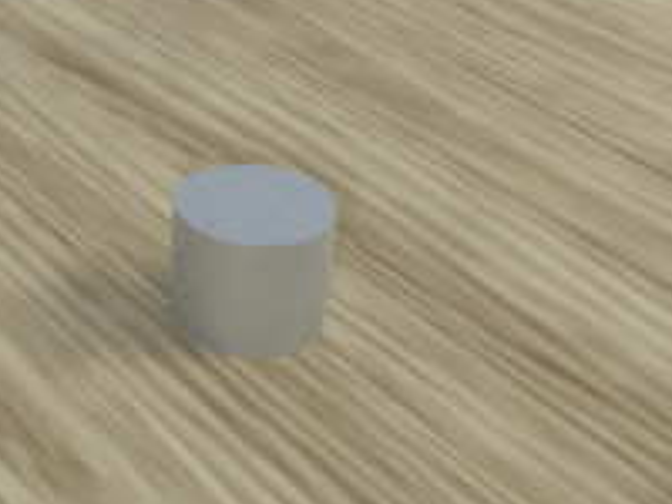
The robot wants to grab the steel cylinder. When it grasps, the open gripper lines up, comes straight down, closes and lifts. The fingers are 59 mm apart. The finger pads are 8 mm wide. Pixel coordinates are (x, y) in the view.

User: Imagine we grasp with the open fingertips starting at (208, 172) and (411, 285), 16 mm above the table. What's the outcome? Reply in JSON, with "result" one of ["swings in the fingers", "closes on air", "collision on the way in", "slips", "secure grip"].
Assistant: {"result": "slips"}
